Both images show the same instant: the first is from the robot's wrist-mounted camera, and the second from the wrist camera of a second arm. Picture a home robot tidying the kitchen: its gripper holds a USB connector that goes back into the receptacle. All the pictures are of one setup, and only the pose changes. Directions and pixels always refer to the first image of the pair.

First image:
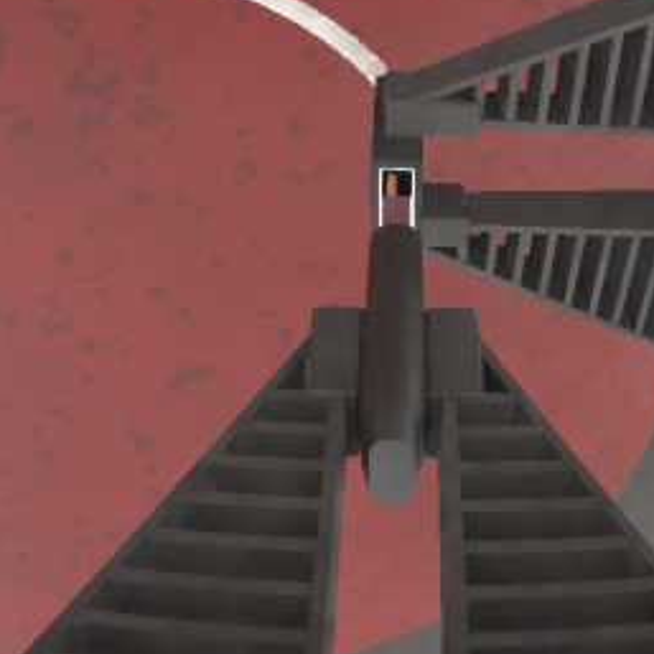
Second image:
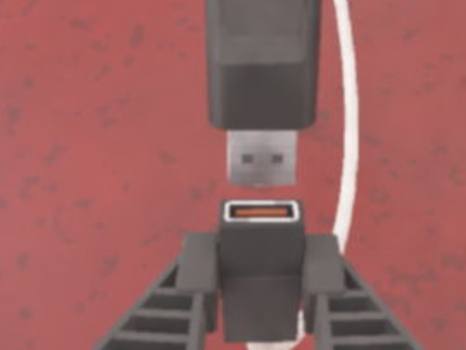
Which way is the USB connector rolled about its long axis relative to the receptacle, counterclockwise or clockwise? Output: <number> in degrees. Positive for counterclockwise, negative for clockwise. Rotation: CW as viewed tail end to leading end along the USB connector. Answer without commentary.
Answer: 0

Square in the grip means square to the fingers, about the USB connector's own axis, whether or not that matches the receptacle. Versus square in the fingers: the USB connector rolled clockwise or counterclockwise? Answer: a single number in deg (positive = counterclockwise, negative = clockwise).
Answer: 0

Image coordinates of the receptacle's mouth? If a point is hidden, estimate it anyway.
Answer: [396, 201]

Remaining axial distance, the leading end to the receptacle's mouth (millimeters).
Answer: 7.3 mm

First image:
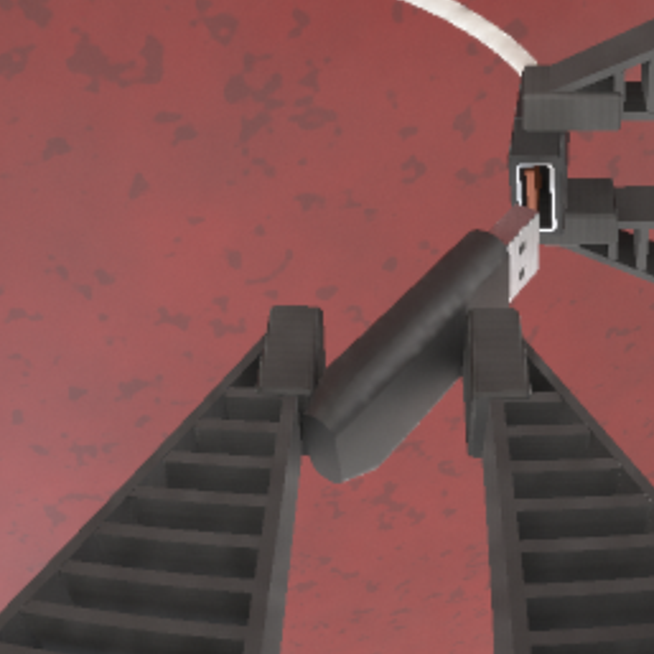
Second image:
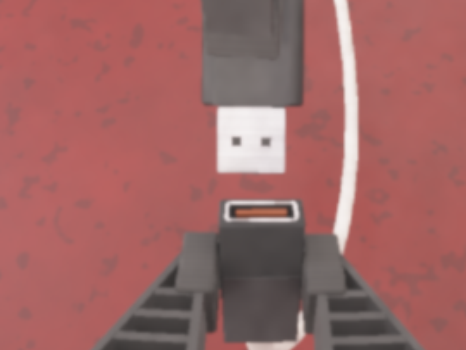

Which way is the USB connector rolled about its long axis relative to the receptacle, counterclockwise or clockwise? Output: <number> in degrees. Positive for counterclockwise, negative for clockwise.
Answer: -4

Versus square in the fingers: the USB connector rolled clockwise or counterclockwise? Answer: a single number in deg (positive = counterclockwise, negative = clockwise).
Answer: +5

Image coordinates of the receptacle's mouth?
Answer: [536, 198]

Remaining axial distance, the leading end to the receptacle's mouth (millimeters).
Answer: 8.3 mm

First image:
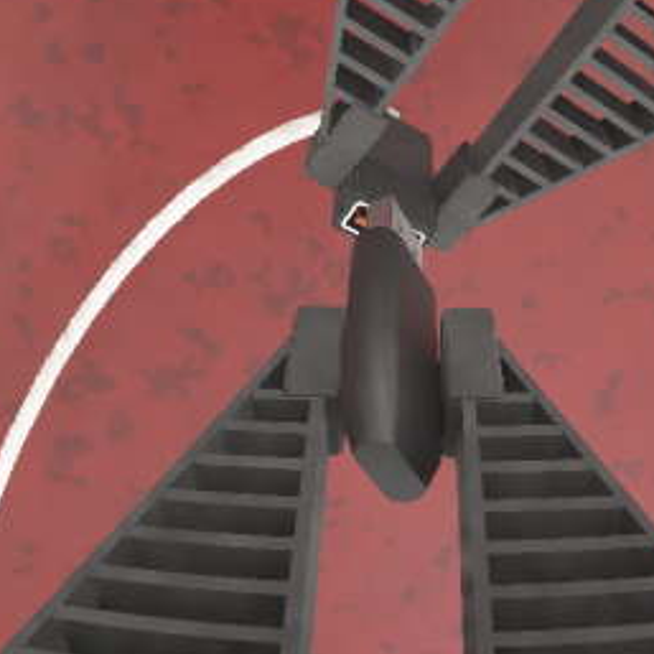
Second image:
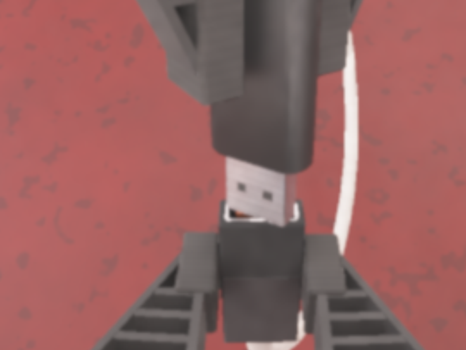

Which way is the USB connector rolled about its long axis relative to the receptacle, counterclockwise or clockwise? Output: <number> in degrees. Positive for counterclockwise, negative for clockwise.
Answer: -32

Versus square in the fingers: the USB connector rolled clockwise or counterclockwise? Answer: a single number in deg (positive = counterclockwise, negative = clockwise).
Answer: +27

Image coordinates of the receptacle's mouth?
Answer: [383, 230]

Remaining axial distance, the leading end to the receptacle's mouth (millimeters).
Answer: 2.5 mm
